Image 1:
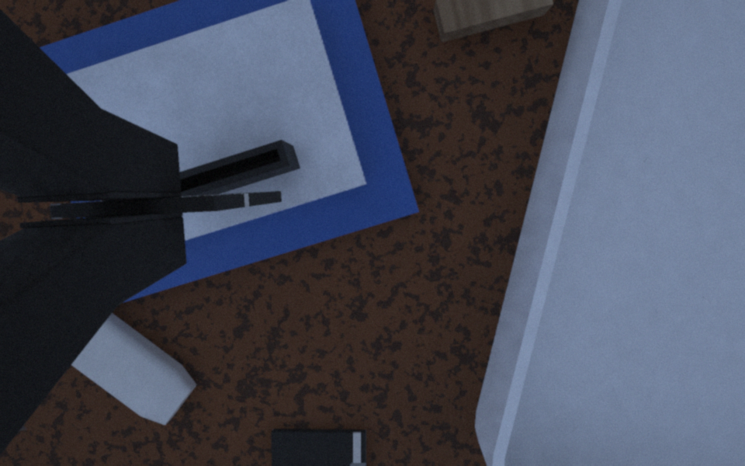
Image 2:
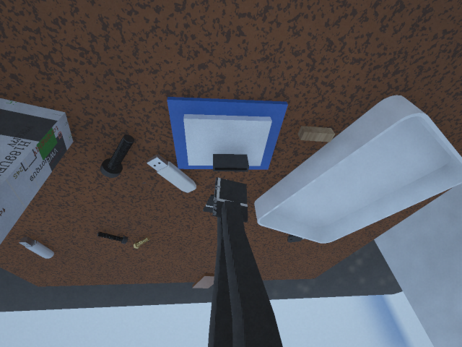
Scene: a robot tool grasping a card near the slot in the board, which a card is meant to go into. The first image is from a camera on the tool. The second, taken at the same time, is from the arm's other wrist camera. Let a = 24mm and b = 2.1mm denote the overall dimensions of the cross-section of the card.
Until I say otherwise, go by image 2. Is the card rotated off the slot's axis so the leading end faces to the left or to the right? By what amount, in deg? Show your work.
Leading end at x=231, y=181
10 mm back along its center line: x=231, y=191
If it were straight, that would be at x=232, y=191
The difference has a component of 1.1 px to the left
At about 1.38 px/mm, that's 1.1 / 1.38 = 0.8 mm
Its rear end leans asin(0.8 / 10) = 5° that way, so its leading end points to the right
So: right, 5°
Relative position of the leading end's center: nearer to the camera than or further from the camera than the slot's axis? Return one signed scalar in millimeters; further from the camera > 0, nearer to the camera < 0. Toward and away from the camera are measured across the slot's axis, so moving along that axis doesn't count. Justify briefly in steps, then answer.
Image 2: leading end at x=231, y=181, slot at x=230, y=169
Image 1: leading end at x=221, y=199, slot at x=222, y=172
Let g be the gap along the axis, d the offset away from image 2's camera, and s the offset to the right in image 2
s ≈ -0.6 mm
In image 2 it looks 9.3 mm out along the axis: 0.73 g + 0.69 d = 9.3
In image 1 it looks 5.2 mm across the axis (down is positive): 0.85 d - 0.53 s = 5.2
Solving: g = 7.3 mm, d = 5.7 mm
So: 5.7
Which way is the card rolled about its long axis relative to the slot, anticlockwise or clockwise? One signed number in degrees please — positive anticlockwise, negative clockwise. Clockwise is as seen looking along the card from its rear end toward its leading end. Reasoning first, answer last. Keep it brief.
Across its leading end, its midline runs from x=216, y=177 to x=245, y=184
Matched to the slot, that would run from x=215, y=180 to x=246, y=182
So it's rolled about 14° clockwise
So: -14
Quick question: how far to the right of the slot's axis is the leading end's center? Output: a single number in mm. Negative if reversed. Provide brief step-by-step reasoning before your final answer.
Leading end at x=231, y=181, slot at x=230, y=169
Gap along the axis ≈ 7.3 mm
Pushed straight in, it lands at x=230, y=174
Its miss has a component of 0.8 px to the left
Scale that way ≈ 1.29 px/mm
Offset = 0.8 / 1.29 = 0.6 mm
So: -0.6
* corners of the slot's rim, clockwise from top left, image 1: x=165, y=183, x=276, y=148, x=280, y=160, x=169, y=195
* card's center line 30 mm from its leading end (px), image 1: x=138, y=206
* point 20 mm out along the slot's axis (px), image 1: x=186, y=167
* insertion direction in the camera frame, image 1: [0.03, -0.07, 1.00]
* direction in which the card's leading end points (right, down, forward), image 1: [0.11, -0.10, 0.99]
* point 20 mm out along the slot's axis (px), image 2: x=232, y=189
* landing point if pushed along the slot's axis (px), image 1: x=232, y=199
